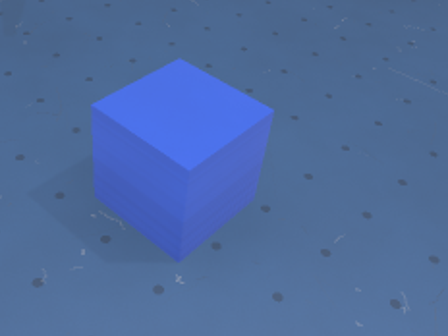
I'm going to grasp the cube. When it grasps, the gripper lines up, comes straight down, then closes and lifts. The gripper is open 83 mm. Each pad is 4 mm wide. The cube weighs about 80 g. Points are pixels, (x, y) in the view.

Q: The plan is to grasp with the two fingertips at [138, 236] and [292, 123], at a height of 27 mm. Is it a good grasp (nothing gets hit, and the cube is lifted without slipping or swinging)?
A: Yes
